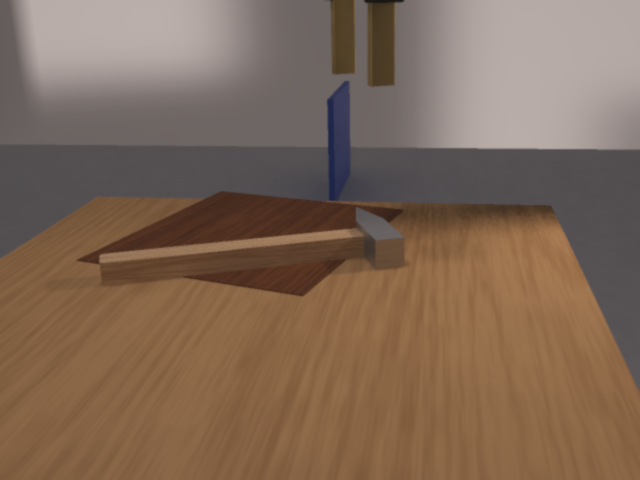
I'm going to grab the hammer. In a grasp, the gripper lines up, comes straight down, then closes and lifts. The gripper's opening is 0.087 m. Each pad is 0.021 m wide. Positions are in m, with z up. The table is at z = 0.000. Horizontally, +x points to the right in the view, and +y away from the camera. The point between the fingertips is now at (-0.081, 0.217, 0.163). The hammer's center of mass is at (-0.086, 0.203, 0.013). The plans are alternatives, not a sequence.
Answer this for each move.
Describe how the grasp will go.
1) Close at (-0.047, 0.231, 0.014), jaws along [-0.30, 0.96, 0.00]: The fingers miss it, and close on air.
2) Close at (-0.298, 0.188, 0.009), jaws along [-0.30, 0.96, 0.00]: A finger hits the hammer on the way in.
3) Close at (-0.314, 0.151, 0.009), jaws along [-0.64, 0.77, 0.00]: It slips out of the fingers as they lift.
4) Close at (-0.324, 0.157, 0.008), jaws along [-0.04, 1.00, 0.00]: It slips out of the fingers as they lift.
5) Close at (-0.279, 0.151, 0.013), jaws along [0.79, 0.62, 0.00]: A finger hits the hammer on the way in.
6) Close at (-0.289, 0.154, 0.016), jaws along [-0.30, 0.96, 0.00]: It swings in the fingers, since they grip too far from its center of mass.
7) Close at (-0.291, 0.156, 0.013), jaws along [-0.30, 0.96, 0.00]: It swings in the fingers, since they grip too far from its center of mass.
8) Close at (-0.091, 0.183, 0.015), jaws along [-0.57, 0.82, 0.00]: It's held firmly, and lifts cleanly.
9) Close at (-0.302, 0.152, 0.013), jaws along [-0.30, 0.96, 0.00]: It swings in the fingers, since they grip too far from its center of mass.
